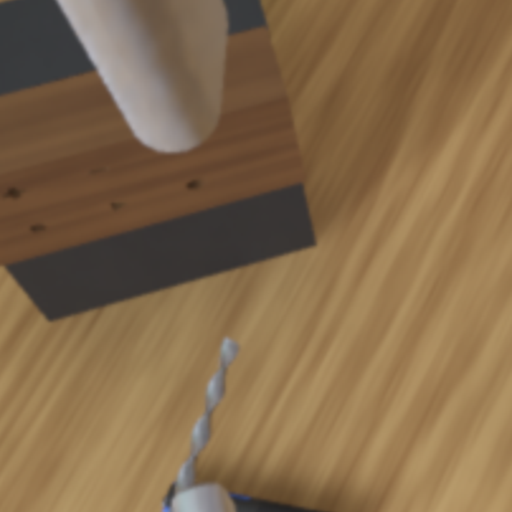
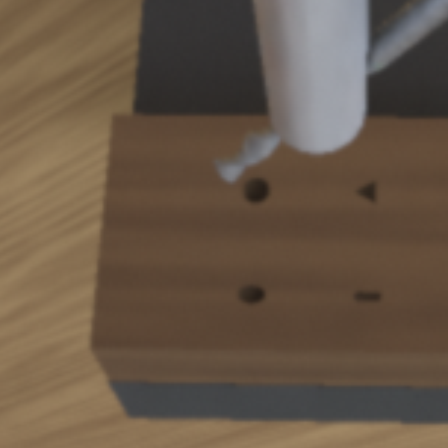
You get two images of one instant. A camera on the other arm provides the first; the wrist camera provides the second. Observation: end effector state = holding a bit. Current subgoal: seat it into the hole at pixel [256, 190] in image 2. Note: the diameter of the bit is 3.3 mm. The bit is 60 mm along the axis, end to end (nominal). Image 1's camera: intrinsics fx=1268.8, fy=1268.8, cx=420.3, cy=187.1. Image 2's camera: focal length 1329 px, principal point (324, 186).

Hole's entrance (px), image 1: (196, 184)
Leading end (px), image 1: (232, 342)
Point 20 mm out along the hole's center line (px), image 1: (217, 267)
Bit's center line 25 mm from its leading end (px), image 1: (188, 472)
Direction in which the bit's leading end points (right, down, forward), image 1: [0.25, -0.87, 0.43]
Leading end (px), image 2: (224, 170)
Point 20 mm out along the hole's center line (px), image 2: (246, 130)
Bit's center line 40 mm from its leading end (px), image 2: (417, 18)
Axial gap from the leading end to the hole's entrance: 4.29 cm
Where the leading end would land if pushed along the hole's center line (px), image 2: (249, 295)
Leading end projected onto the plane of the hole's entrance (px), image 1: (182, 147)

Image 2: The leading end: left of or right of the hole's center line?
Left

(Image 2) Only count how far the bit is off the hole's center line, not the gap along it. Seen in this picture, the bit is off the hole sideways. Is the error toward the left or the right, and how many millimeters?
Toward the left, 3.7 mm

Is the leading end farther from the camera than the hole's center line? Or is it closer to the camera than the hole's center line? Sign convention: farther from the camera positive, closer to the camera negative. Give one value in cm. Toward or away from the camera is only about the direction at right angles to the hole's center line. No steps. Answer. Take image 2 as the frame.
-1.62

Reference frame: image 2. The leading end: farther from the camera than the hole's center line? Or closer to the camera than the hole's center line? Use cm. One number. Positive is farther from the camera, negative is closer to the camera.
-1.62

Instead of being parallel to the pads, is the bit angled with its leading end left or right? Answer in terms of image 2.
Left

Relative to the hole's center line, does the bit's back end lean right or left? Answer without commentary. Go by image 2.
Right

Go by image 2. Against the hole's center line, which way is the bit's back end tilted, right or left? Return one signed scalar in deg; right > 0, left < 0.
31

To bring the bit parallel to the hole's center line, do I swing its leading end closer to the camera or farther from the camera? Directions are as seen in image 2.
Closer

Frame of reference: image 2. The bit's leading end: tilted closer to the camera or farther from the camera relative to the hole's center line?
Farther

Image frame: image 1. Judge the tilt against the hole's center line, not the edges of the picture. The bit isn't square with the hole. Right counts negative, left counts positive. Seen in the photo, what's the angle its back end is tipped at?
31°

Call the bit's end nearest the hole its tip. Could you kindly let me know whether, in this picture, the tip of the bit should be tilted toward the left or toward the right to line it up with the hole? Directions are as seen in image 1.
The tip should be tilted toward the left.
